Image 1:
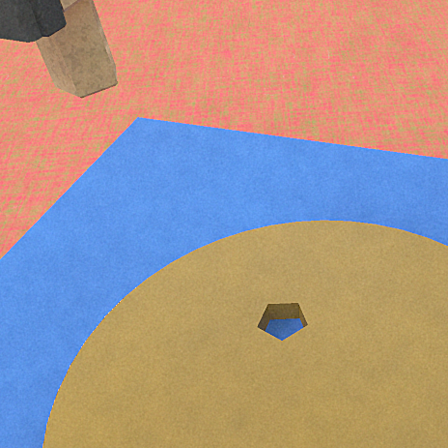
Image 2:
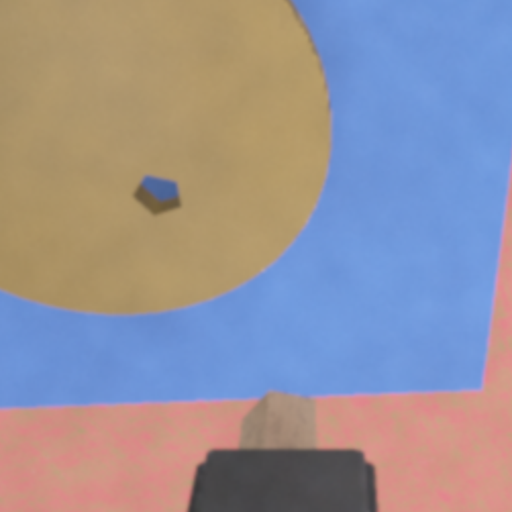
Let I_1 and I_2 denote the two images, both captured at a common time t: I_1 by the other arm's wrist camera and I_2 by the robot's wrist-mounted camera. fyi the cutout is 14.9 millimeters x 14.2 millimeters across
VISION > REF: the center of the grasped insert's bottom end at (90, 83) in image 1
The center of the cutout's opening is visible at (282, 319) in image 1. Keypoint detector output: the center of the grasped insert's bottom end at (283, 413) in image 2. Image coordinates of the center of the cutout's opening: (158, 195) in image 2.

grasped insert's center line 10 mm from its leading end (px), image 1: (74, 41)
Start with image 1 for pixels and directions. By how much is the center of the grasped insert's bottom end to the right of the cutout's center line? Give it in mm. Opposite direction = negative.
-33.7
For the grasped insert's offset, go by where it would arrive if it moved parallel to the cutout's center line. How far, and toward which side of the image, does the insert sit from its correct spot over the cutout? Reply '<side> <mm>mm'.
left 33.7mm
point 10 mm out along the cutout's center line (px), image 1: (279, 296)
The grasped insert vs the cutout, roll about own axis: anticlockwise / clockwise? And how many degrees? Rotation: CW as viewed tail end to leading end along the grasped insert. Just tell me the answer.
2.5° clockwise
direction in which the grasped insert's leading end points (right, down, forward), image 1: [0.07, 0.70, 0.71]
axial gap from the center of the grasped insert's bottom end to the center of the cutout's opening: 68.9 mm
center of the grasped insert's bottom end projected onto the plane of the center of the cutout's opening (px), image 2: (298, 197)
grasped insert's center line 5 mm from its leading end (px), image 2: (282, 438)
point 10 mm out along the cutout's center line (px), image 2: (148, 216)
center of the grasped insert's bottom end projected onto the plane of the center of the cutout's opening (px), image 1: (158, 286)
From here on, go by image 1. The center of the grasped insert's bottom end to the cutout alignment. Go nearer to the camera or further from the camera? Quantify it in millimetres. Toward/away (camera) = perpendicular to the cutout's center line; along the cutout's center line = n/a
25.4 mm nearer
